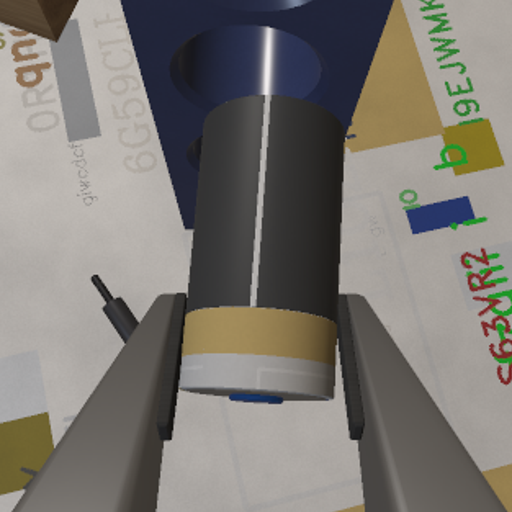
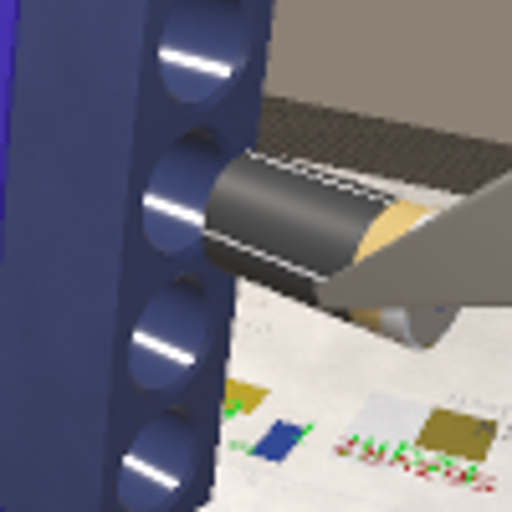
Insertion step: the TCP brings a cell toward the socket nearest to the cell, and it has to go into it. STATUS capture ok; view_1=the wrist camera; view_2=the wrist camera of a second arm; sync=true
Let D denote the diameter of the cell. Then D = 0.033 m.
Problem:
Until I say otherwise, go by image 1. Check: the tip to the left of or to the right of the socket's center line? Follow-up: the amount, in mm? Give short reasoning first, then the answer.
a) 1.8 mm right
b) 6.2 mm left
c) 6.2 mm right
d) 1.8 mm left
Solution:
Tip at (274, 133), socket at (249, 79)
Gap along the axis ≈ 12.6 mm
Pushed straight in, it lands at (275, 85)
Its miss has a component of 26.0 px to the right
Scale that way ≈ 4.22 px/mm
Offset = 26.0 / 4.22 = 6.2 mm
=> c
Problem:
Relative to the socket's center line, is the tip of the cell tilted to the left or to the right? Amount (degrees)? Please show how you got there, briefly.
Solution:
Tip at (274, 133)
50 mm back along its center line: (260, 344)
If it were straight, that would be at (267, 344)
The difference has a component of 7.5 px to the left
At about 4.62 px/mm, that's 7.5 / 4.62 = 1.6 mm
Its rear end leans asin(1.6 / 50) = 2° that way, so its tip points to the right
=> right, 2°
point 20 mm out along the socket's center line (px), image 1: (246, 157)
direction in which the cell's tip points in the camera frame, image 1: [0.06, -0.98, 0.20]
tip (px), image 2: (242, 210)
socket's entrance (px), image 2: (191, 194)
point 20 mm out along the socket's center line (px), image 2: (251, 216)
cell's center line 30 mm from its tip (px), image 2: (335, 245)
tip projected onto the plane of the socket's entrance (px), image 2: (205, 196)
